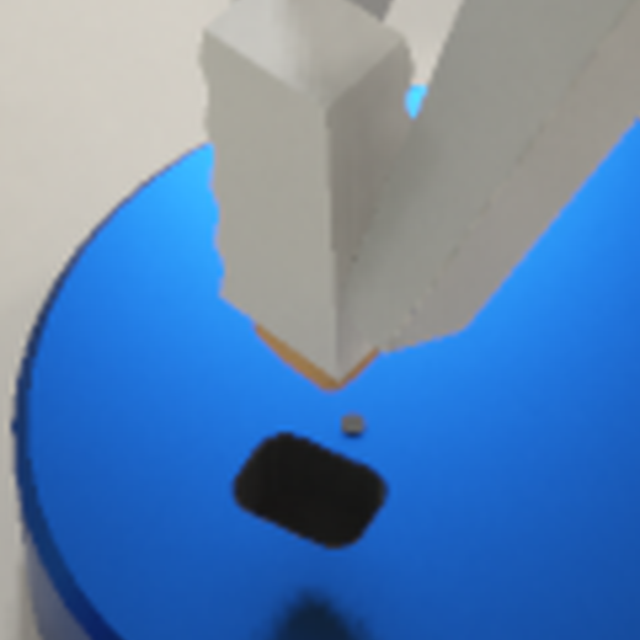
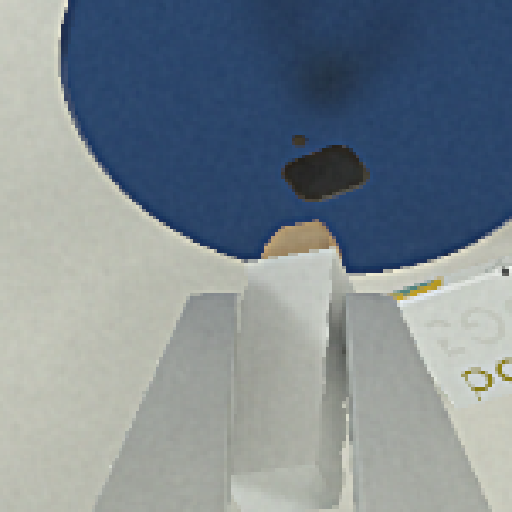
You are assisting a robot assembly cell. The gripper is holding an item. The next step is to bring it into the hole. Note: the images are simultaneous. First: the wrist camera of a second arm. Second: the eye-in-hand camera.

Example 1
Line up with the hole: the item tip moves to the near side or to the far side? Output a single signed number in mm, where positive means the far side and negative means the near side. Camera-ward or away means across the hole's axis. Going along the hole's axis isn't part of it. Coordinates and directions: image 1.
-2.3

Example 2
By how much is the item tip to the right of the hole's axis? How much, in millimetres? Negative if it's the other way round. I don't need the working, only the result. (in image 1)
1.0

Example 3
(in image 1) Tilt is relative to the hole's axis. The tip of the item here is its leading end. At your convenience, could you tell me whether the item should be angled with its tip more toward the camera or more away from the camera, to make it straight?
Toward

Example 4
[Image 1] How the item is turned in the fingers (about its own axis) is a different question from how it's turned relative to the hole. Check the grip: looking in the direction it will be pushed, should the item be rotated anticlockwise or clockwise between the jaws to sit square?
It should be rotated clockwise between the jaws.

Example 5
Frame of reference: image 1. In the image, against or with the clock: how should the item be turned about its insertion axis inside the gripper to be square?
with the clock

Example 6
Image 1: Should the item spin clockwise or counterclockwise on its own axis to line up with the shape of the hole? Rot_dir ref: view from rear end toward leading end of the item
counterclockwise

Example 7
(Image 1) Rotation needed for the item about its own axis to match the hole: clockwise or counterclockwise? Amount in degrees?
counterclockwise, 12.9 deg

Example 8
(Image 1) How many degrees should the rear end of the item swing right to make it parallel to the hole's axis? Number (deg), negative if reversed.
1.4

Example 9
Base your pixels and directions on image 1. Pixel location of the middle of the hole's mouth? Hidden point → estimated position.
(309, 490)

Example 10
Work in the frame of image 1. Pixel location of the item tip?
(321, 358)

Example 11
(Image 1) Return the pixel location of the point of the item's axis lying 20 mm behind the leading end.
(312, 198)

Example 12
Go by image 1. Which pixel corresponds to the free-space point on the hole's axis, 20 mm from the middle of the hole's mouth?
(307, 335)

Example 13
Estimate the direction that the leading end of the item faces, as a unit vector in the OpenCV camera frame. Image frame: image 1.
[0.12, 0.61, 0.78]

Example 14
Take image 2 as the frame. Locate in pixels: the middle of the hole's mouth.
(325, 174)

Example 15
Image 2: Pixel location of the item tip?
(305, 234)

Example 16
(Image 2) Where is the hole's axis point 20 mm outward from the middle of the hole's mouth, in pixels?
(312, 279)

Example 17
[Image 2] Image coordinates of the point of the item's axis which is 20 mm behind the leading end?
(293, 357)

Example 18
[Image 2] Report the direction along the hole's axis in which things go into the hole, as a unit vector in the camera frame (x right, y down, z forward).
[0.10, -0.56, 0.82]

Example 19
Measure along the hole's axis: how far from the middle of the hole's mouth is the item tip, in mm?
14.0 mm

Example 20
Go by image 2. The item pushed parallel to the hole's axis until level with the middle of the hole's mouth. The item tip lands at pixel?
(314, 162)

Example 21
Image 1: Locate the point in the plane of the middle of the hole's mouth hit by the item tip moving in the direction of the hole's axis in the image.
(322, 466)

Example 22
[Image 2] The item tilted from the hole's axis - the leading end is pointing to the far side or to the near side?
near side
